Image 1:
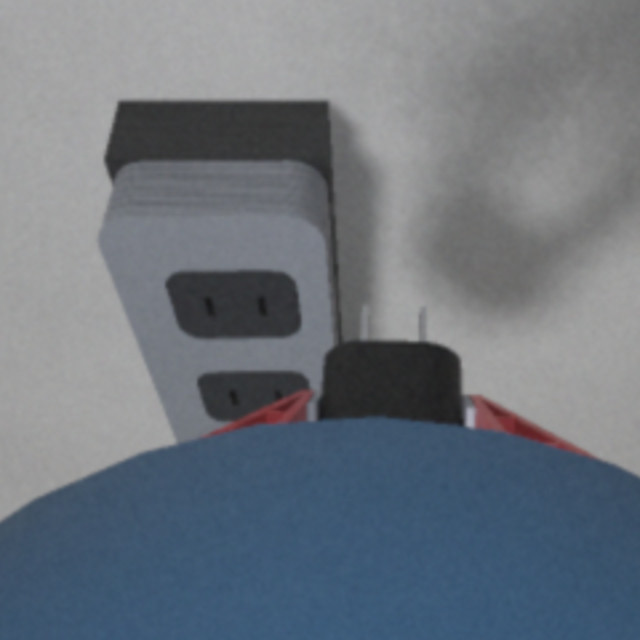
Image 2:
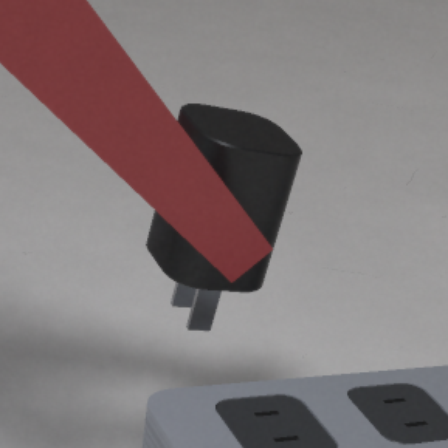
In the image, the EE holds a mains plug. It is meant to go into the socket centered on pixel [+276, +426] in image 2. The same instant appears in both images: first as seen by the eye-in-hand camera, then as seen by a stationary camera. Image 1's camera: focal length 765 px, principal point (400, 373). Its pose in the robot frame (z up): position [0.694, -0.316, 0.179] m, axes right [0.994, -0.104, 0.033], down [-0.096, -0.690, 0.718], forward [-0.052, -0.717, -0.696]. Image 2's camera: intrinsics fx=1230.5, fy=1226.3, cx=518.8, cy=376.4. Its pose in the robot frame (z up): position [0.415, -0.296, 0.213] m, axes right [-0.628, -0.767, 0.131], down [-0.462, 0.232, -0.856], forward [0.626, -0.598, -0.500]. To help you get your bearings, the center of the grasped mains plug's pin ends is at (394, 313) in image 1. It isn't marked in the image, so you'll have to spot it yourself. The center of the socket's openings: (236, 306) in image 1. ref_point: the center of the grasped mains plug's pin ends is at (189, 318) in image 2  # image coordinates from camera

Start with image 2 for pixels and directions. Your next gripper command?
Tilt the mains plug's tail end 7° left, pivoting on its tip. Shift the mains plug 25.9 mm right and 30.0 mm to the near side. Then guide it straight in.
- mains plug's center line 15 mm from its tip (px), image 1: (392, 370)
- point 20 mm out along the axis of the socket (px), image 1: (227, 371)
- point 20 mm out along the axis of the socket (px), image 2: (287, 358)
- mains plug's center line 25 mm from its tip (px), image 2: (212, 235)
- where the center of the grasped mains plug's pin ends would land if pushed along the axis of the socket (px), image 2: (184, 358)
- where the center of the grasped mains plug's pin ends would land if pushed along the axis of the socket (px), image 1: (392, 273)
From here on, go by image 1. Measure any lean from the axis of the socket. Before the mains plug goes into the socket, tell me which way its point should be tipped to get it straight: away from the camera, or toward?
Away
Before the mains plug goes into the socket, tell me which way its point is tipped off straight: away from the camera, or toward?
Toward
